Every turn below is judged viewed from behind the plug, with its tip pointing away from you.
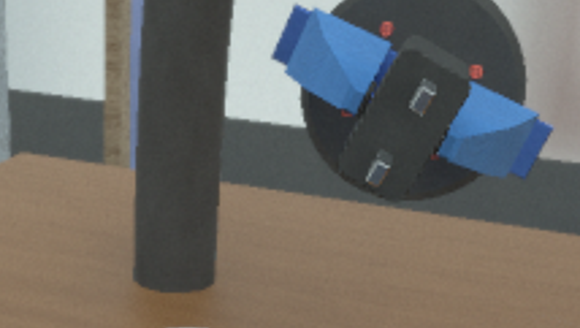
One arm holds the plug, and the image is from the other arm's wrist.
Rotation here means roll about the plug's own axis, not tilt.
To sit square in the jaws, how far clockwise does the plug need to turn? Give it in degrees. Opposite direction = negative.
5
